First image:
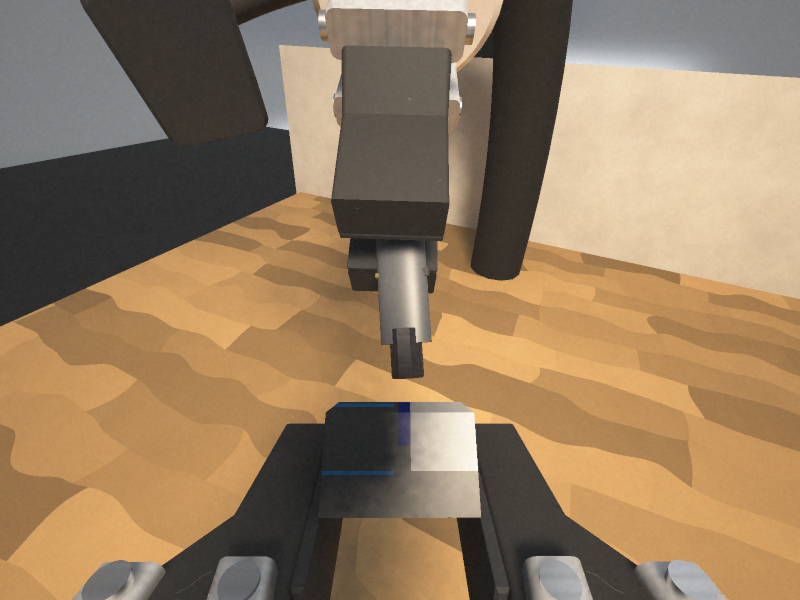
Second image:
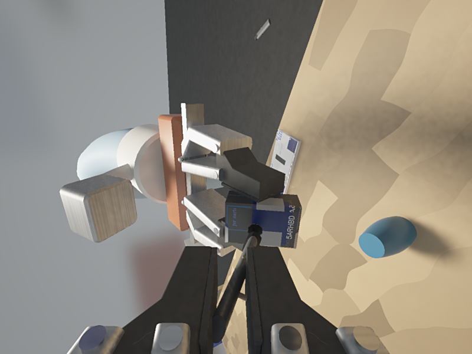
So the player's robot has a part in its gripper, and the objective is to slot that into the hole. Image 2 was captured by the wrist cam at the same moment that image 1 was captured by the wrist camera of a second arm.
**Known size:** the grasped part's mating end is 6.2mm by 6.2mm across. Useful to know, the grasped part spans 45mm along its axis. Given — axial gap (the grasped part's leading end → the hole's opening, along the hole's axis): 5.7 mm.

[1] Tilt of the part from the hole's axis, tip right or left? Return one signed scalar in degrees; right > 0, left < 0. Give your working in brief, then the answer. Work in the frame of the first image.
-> Tip at (408, 377)
20 mm back along its center line: (402, 281)
If it were straight, that would be at (407, 286)
The difference has a component of 5.1 px left
At about 4.62 px/mm, that's 5.1 / 4.62 = 1.1 mm
Its rear end leans asin(1.1 / 20) = 3° that way, so its tip points right
Answer: 3
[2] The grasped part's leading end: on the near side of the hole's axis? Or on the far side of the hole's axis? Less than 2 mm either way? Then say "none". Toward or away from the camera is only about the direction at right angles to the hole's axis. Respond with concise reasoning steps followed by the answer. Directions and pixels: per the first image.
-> The first image: tip at (408, 377), hole at (408, 407)
The second image: tip at (254, 237), hole at (255, 230)
Let g be the gap along the axis, d the offset away from the first image's camera, and s the offset to the right in the first image
s ≈ 0.0 mm
In the first image it looks 5.7 mm out along the axis: 1.0 g - 0.06 d = 5.7
In the second image it looks 0.0 mm across the axis (right is positive): 1.0 d - 0.03 s = 0.0
Solving: g = 5.7 mm, d = 0.0 mm
Answer: none
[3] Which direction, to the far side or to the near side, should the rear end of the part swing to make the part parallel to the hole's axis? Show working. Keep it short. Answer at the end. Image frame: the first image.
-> Tip at (408, 377)
20 mm back along its center line: (402, 281)
If it were straight, that would be at (407, 286)
The difference has a component of 7.0 px to the near side
At about 1.8 px/mm, that's 7.0 / 1.8 = 3.9 mm
Its rear end leans asin(3.9 / 20) = 11° that way, so its tip points to the far side
Answer: Far side
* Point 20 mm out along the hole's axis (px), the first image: (407, 310)
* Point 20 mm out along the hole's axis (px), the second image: (253, 259)
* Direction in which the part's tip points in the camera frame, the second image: [0.30, -0.27, 0.91]
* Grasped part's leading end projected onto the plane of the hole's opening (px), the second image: (255, 230)
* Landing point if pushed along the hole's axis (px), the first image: (408, 407)
